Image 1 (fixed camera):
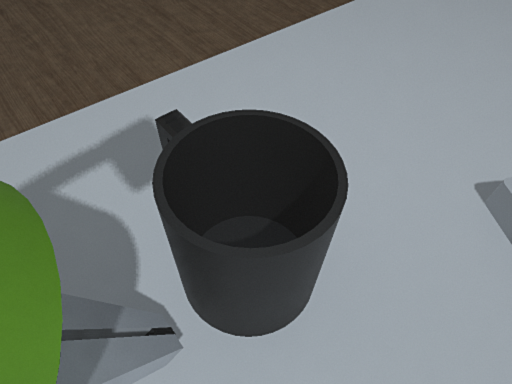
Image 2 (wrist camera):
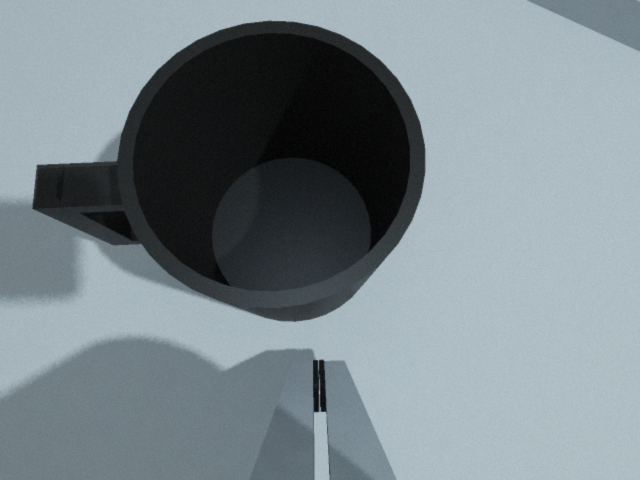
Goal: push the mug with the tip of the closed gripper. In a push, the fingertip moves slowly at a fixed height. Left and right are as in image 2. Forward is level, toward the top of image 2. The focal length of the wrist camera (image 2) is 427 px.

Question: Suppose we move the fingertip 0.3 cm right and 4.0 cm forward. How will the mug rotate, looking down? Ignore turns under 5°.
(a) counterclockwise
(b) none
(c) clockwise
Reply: a

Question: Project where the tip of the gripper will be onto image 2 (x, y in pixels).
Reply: (326, 257)

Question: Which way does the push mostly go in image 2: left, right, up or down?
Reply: up

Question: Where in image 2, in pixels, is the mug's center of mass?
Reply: (267, 210)

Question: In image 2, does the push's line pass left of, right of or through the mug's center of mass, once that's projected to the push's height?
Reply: Right of it
